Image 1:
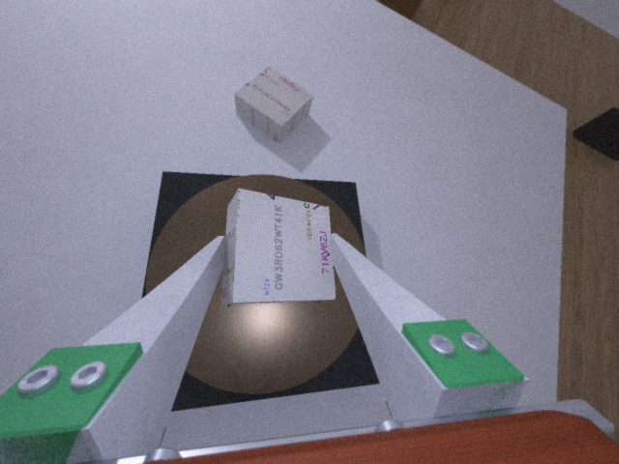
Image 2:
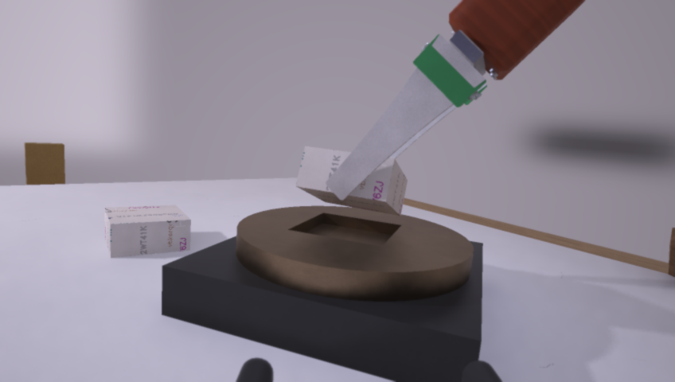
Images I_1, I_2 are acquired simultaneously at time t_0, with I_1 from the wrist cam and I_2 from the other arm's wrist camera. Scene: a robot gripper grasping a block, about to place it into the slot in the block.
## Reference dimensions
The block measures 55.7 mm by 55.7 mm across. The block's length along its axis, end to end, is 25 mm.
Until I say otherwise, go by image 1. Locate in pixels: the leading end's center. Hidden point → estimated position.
(271, 255)
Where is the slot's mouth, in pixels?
(275, 259)
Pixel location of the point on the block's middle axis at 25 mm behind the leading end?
(289, 246)
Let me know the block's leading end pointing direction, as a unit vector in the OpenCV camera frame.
[-0.50, 0.28, 0.82]
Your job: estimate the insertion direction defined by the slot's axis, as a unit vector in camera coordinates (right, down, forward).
[-0.20, 0.33, 0.92]
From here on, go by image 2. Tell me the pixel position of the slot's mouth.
(348, 227)
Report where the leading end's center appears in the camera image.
(351, 202)
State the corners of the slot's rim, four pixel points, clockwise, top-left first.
(287, 229), (323, 212), (401, 225), (381, 246)
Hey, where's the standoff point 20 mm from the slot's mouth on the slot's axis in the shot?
(351, 197)
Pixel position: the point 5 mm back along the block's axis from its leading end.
(353, 194)
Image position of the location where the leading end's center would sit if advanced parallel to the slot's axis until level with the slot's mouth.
(349, 228)
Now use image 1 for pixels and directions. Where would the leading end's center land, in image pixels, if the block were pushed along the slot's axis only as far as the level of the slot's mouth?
(270, 261)
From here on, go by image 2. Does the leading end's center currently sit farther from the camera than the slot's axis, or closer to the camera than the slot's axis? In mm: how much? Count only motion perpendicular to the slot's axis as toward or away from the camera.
closer, 3.6 mm
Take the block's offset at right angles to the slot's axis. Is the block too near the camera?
Yes
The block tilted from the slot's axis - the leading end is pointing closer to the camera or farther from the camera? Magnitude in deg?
closer, 18°
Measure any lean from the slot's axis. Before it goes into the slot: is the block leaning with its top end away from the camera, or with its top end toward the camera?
away
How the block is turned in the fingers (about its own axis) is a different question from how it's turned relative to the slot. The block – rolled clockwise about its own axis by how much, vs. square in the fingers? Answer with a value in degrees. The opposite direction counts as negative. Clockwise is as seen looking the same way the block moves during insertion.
1
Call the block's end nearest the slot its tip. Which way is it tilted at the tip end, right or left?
left
